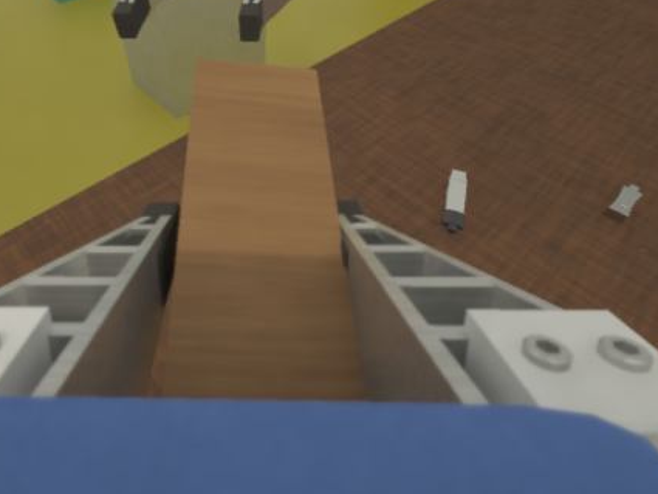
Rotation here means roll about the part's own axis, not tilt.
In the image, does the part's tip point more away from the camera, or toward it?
Away

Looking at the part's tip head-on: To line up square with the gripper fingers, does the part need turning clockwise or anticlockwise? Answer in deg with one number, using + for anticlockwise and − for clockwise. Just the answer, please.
-9

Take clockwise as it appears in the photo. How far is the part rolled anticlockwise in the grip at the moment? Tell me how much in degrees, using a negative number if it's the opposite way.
-9

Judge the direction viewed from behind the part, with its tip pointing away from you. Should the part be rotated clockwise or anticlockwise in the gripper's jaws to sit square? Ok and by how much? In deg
9 degrees anticlockwise

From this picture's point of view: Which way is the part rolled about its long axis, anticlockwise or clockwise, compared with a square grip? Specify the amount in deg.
9 degrees clockwise
